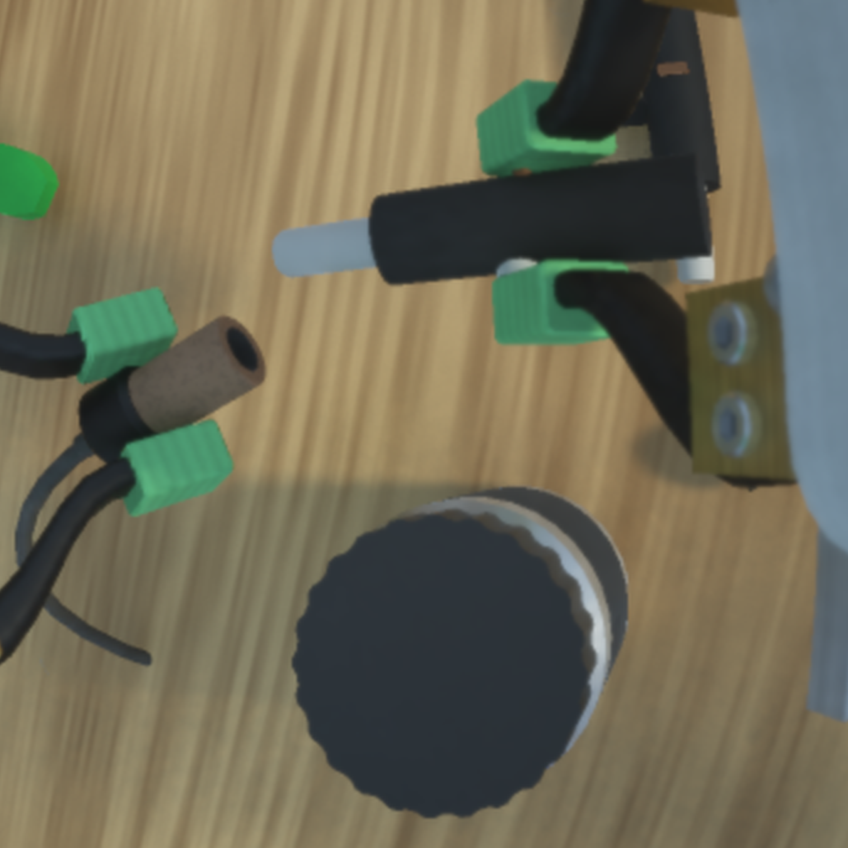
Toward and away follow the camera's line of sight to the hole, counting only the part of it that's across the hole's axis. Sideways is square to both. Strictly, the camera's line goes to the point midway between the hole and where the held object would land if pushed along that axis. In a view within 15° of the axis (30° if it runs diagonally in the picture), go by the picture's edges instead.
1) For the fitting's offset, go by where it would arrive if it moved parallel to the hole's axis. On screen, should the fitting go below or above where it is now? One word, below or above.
below
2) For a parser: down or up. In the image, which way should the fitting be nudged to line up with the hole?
down
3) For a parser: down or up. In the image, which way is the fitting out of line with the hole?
up
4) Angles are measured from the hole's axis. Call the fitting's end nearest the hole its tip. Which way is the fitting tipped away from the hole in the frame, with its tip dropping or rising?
rising
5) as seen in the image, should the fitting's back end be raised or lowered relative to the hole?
it should be raised.
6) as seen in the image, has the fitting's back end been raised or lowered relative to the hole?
it's been lowered.
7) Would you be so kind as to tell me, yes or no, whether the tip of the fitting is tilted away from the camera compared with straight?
Yes
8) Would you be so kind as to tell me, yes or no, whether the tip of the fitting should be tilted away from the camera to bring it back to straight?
No
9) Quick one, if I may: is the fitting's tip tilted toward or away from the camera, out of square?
Away
